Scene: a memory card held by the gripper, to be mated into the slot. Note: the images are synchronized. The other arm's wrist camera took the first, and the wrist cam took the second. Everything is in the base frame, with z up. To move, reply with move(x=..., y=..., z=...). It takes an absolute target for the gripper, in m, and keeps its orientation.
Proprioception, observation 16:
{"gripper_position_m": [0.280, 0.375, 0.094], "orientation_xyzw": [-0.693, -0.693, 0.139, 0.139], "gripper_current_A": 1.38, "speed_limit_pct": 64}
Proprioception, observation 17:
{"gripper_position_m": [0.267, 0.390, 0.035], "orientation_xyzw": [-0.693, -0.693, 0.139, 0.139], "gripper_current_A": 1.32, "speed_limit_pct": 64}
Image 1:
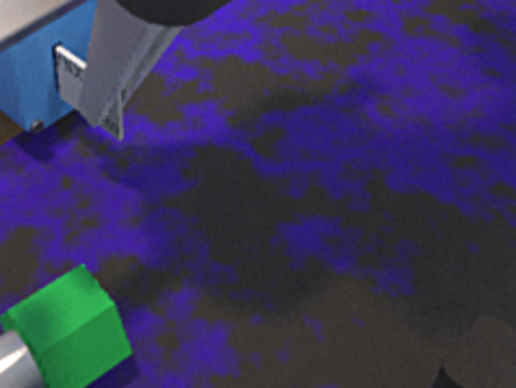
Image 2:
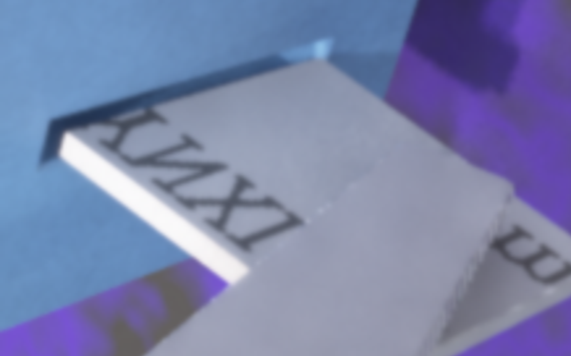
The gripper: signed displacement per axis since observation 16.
[-0.013, 0.015, -0.059]
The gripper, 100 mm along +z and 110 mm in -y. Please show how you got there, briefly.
Now at [0.267, 0.390, 0.035]
Move by [0.000, -0.110, 0.100]
x: 0.267 + 0.000 = 0.267
y: 0.390 - 0.110 = 0.280
z: 0.035 + 0.100 = 0.135
So: move(x=0.267, y=0.280, z=0.135)
